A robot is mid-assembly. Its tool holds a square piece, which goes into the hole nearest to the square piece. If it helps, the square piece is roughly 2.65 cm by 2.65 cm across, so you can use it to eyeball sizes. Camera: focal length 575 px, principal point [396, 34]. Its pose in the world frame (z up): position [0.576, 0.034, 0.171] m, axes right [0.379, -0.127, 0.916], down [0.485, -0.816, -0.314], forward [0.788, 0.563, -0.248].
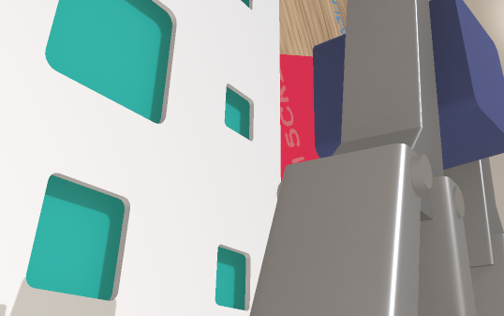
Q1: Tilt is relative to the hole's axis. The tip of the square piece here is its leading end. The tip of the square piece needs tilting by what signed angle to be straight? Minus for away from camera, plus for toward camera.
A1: +5.3°

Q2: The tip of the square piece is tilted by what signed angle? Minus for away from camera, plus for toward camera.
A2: -5.3°

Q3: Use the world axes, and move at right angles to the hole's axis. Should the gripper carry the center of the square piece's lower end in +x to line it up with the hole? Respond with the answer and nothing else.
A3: yes

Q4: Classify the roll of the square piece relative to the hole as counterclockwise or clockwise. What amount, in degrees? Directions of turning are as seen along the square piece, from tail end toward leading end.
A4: 0.0°

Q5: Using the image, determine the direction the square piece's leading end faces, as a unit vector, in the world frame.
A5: [0.09, 0.03, -1.00]

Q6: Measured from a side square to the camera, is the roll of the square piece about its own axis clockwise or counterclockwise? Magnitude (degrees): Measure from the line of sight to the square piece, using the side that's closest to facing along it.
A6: clockwise, 30.0°

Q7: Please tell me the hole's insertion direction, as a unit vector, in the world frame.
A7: [0.00, 0.00, -1.00]

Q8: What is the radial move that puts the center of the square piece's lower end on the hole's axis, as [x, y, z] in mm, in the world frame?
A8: [2.7, -8.8, 0.0]

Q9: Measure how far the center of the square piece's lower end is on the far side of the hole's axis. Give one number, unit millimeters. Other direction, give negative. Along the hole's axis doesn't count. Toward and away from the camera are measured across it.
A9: 1.5

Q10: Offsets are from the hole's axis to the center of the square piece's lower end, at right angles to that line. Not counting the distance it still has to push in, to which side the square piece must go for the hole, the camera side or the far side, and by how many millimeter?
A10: To the camera side, 1.5 mm.

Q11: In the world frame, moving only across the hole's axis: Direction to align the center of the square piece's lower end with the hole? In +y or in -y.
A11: -y

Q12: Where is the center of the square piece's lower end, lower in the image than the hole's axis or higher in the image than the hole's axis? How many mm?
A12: higher, 9.0 mm

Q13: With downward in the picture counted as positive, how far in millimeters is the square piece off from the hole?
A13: -9.0 mm

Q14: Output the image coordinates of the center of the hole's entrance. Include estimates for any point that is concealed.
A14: [84, 237]

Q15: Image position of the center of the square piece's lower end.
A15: [347, 117]

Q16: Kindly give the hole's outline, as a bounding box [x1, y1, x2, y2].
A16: [23, 170, 131, 302]

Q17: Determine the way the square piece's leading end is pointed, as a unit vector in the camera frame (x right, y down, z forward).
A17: [-0.88, 0.33, 0.33]

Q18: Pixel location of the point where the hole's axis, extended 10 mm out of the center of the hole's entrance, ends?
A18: [115, 228]

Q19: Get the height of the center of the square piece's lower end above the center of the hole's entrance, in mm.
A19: 76.1 mm

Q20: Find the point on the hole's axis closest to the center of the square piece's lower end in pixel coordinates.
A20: [356, 158]

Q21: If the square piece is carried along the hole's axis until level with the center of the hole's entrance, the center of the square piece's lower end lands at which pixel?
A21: [81, 200]

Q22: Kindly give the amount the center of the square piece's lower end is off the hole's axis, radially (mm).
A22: 9.2 mm
